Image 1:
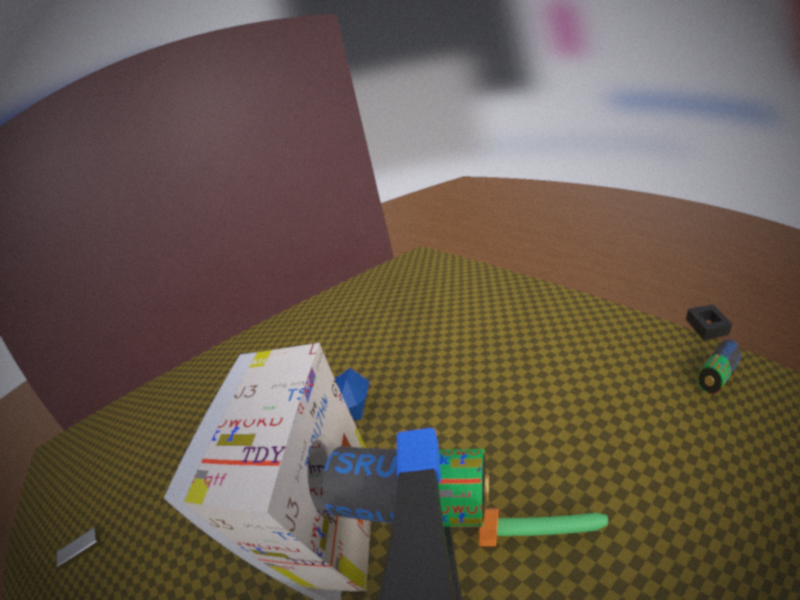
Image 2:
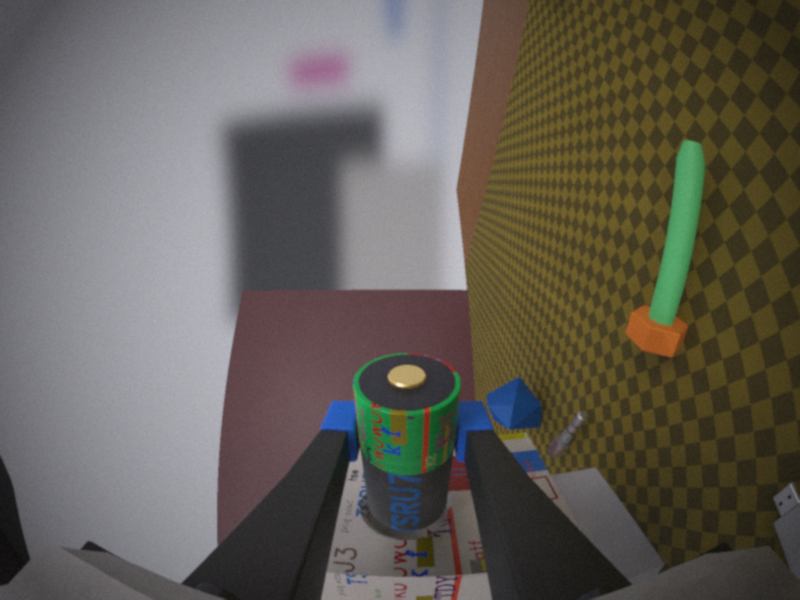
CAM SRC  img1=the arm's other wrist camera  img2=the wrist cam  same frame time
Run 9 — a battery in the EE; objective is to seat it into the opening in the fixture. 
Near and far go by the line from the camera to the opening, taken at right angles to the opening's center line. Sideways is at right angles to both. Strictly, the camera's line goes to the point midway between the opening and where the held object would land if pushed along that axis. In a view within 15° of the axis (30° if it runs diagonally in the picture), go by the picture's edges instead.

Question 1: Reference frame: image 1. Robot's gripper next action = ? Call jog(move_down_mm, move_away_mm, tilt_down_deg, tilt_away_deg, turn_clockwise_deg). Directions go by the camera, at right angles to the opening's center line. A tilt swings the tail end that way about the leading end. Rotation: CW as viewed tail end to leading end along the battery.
jog(-1.7, 1.0, -9, 6, 0)
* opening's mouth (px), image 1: [326, 477]
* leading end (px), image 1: [339, 481]
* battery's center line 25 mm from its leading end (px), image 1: [407, 486]
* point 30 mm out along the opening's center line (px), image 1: [408, 471]
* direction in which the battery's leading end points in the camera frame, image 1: [-0.96, 0.09, 0.25]
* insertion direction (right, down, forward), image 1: [-0.98, 0.18, 0.09]
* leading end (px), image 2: [407, 499]
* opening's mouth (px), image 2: [406, 505]
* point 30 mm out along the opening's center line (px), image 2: [407, 436]
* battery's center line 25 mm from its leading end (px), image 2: [407, 450]
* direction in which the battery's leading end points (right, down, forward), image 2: [0.00, 0.93, 0.37]
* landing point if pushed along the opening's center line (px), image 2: [407, 509]
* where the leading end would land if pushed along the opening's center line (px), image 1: [326, 481]
